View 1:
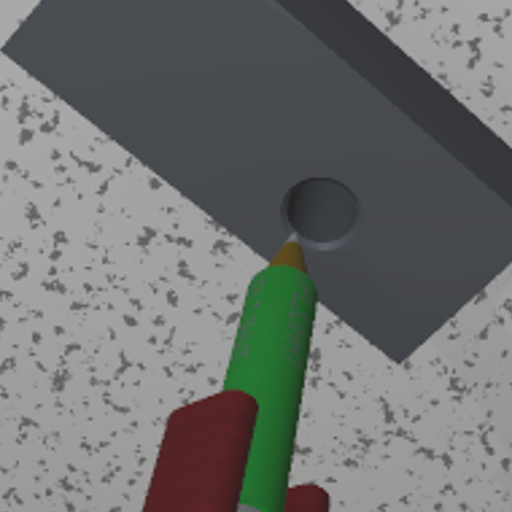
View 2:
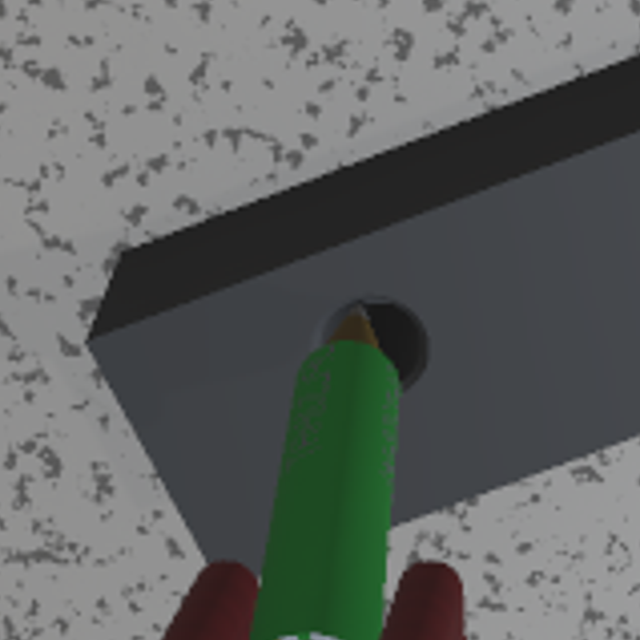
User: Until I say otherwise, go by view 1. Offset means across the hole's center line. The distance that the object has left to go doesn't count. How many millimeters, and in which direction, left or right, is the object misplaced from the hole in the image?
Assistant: 4 mm, left
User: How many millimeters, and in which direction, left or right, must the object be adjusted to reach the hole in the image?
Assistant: 4 mm, right
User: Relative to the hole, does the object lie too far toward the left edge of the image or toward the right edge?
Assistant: It lies too far toward the left edge.
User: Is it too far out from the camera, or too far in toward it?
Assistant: Too far out from the camera, 4 mm.
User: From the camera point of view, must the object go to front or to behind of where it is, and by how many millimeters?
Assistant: To front, 4 mm
